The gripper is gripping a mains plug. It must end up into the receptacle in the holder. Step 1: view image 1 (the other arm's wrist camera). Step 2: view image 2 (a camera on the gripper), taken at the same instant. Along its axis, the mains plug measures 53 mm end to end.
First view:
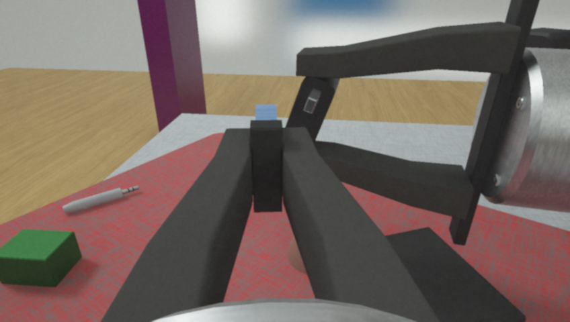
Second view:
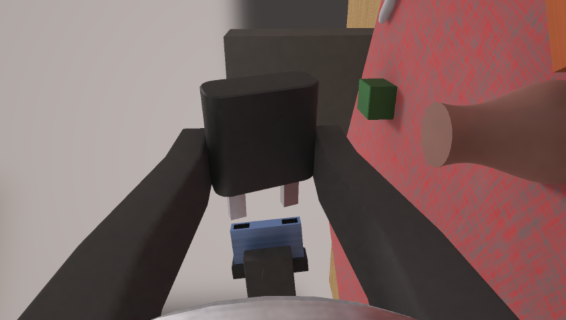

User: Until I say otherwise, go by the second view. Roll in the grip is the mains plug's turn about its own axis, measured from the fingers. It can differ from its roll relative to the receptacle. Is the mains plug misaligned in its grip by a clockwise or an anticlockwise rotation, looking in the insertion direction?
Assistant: Anticlockwise
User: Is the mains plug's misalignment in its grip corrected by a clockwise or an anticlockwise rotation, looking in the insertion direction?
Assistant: Clockwise
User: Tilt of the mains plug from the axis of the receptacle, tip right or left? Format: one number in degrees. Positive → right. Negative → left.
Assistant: -4
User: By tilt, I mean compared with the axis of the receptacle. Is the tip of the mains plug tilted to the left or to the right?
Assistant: The tip is tilted to the left.
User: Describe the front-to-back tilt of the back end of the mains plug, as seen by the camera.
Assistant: Leaning toward the camera
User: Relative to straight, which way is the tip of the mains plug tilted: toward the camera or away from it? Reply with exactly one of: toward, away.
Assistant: away
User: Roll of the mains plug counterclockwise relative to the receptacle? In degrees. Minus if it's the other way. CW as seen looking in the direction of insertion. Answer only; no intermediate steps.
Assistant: 18
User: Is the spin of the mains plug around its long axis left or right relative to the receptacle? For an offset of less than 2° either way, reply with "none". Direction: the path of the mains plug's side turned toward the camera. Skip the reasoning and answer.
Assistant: right
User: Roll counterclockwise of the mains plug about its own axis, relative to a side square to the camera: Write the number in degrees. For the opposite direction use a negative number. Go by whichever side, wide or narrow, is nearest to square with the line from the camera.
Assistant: 18
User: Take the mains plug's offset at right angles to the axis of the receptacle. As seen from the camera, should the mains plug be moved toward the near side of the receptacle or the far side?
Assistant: far
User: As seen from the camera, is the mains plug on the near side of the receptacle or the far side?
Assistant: near
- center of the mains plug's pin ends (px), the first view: (301, 128)
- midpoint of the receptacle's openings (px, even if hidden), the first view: (266, 141)
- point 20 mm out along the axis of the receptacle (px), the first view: (266, 120)
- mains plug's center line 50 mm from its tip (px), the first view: (316, 97)
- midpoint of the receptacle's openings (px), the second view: (265, 223)
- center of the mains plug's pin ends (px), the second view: (264, 209)
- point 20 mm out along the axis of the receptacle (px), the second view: (260, 182)
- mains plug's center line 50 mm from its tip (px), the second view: (260, 91)
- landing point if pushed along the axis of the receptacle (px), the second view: (267, 239)
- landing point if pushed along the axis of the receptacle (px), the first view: (304, 142)
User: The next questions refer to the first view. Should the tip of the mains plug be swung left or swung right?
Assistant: It should be swung right.
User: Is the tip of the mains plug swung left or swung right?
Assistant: It's swung left.
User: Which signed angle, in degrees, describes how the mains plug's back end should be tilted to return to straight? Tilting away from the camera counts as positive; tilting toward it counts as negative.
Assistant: -6°
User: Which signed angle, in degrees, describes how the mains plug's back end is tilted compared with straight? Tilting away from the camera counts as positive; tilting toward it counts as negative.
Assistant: +6°
